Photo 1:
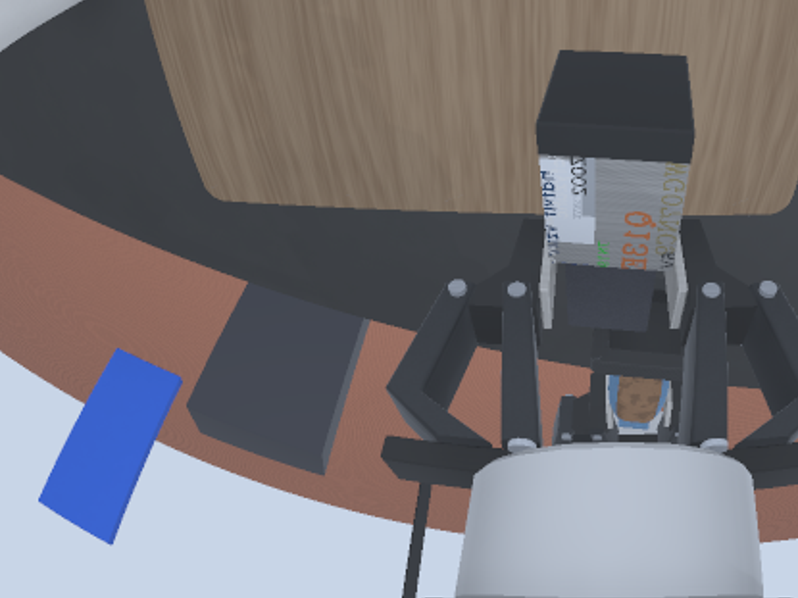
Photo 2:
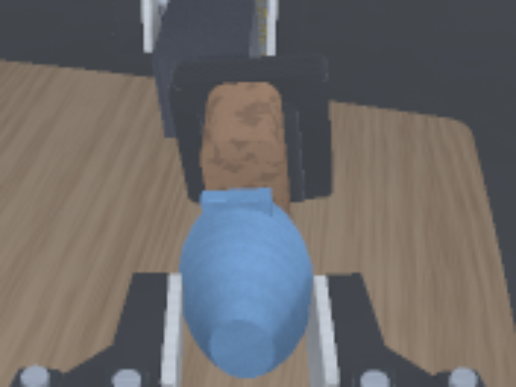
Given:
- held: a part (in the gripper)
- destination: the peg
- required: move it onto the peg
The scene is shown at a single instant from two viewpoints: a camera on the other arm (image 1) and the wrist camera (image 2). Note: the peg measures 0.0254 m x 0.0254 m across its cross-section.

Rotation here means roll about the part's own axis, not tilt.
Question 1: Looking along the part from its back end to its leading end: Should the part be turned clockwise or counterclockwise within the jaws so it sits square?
Clockwise
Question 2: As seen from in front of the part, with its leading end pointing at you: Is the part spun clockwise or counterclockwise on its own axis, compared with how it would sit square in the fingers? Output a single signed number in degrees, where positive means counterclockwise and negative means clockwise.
-7
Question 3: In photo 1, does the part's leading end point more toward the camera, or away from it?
Toward
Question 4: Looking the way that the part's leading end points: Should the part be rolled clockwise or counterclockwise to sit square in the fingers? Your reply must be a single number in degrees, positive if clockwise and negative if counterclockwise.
+7
